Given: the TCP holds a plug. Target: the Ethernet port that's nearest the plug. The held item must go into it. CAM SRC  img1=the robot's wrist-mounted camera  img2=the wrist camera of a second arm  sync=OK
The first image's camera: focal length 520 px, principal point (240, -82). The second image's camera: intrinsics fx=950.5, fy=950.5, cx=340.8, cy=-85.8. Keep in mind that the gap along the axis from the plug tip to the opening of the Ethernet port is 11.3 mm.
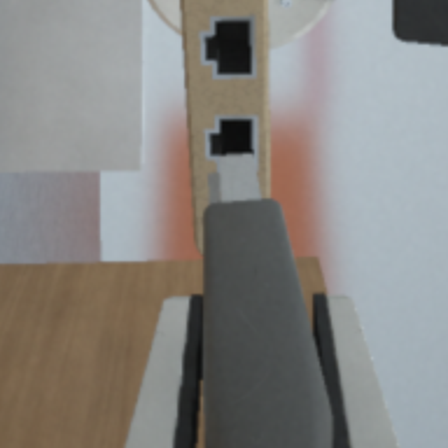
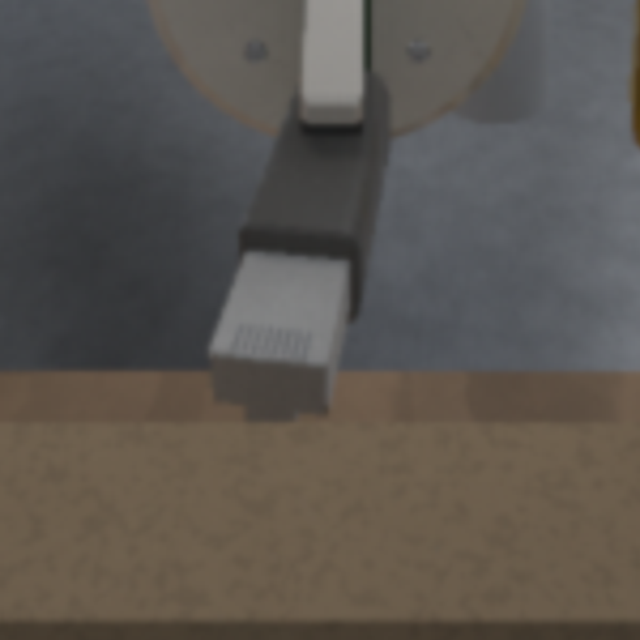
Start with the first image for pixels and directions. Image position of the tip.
(236, 182)
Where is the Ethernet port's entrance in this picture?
(236, 144)
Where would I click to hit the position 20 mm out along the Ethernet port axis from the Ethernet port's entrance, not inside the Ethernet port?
(234, 219)
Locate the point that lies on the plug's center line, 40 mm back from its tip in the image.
(260, 388)
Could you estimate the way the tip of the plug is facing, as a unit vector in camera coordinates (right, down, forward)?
[-0.08, -0.10, 0.99]
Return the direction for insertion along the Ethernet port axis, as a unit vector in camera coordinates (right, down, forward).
[0.01, -0.25, 0.97]
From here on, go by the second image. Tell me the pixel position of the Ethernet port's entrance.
(257, 483)
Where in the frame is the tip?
(268, 385)
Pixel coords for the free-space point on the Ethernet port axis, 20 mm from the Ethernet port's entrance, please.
(273, 327)
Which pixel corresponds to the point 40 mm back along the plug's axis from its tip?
(334, 151)
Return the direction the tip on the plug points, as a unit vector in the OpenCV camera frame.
[-0.15, 0.34, -0.93]
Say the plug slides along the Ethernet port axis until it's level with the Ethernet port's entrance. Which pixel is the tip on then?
(258, 481)
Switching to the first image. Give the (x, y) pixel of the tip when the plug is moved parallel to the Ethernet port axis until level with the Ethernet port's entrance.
(237, 143)
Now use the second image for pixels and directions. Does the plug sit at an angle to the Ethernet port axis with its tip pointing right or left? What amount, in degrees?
left, 8 degrees
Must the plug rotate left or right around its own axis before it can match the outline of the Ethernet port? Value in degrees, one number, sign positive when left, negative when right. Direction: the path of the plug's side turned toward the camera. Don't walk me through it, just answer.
0
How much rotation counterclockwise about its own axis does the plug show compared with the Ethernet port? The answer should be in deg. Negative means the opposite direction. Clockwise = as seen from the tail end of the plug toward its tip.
0
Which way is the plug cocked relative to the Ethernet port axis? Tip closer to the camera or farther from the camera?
farther
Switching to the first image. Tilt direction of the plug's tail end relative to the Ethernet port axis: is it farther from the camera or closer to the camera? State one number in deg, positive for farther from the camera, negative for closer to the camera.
-9
